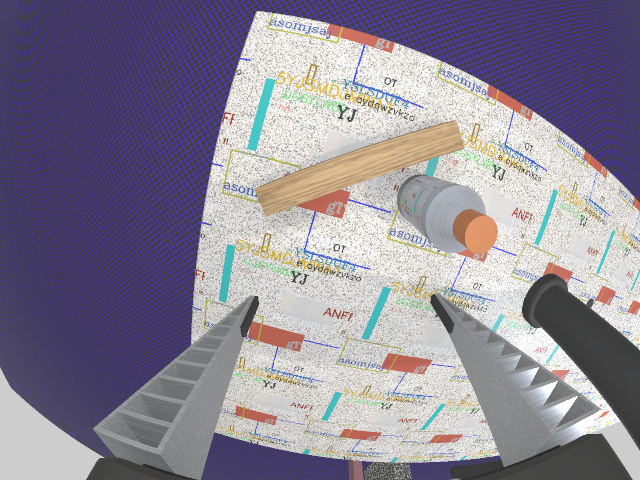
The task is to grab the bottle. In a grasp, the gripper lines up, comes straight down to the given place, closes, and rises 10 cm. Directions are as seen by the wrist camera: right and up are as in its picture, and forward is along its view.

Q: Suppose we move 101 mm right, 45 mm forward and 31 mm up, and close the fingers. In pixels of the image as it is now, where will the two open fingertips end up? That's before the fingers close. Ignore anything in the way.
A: (410, 244) and (516, 243)

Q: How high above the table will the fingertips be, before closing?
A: 122 mm

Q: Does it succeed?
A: No.

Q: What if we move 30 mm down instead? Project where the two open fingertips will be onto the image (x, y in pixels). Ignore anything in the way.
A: (260, 349) and (426, 346)

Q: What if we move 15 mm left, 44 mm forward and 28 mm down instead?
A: (252, 324) and (385, 324)

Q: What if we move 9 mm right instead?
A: (274, 300) and (444, 297)

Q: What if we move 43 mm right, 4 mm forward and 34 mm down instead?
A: (333, 353) and (481, 342)
